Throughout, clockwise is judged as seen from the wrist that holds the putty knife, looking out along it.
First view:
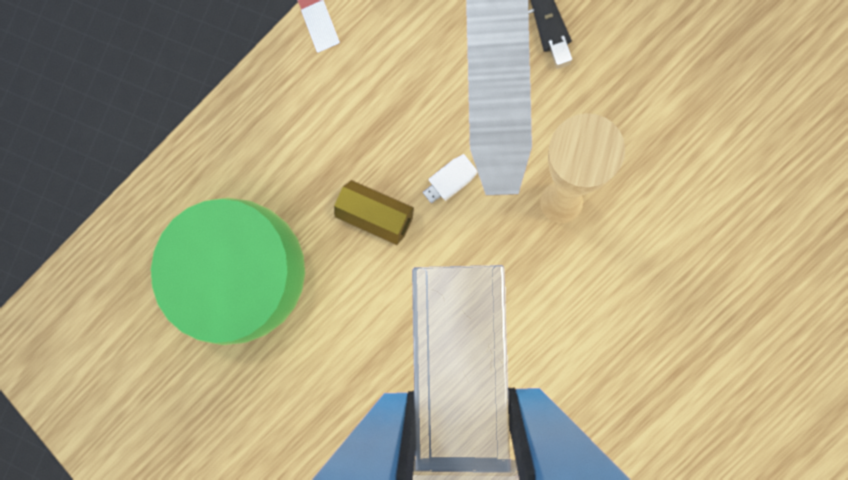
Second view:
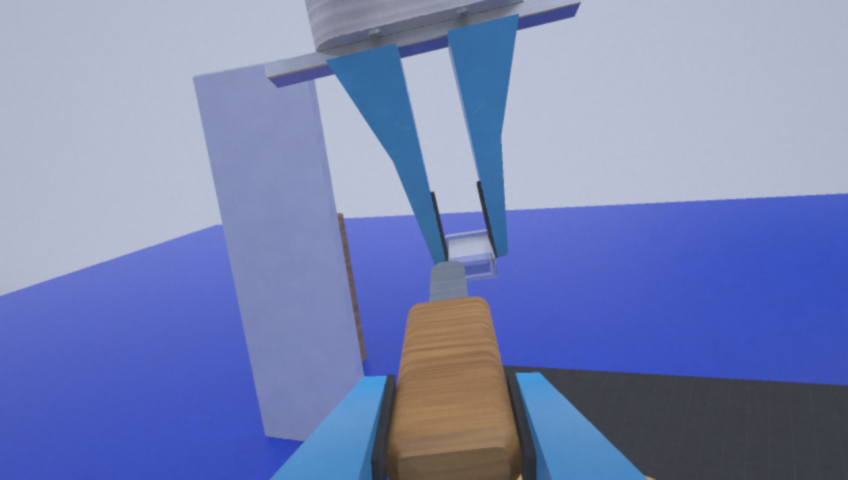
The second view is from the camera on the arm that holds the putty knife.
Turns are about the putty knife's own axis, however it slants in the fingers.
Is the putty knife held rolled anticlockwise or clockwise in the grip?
anticlockwise
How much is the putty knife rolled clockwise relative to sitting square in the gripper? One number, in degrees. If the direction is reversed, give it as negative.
-6
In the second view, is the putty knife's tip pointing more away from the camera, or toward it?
away
